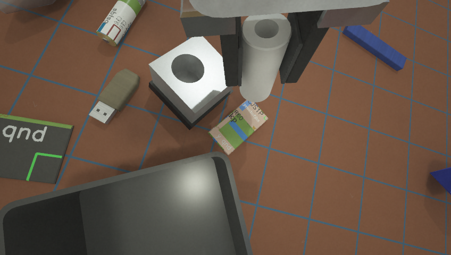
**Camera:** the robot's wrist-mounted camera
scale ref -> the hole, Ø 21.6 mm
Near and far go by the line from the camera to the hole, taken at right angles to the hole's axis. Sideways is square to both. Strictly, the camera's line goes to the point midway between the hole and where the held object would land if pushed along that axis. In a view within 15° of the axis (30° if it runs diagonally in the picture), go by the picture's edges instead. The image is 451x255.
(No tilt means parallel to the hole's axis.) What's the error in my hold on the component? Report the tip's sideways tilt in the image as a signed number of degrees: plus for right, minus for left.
18°

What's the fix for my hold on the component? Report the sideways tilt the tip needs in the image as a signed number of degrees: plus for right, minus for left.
-18°

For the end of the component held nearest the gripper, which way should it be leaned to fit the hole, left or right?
right

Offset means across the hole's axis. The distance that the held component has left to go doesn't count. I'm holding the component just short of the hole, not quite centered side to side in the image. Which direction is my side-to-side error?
Rightward.

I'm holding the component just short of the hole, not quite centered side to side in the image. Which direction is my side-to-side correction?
Leftward.

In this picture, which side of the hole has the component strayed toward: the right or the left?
It has strayed toward the right.
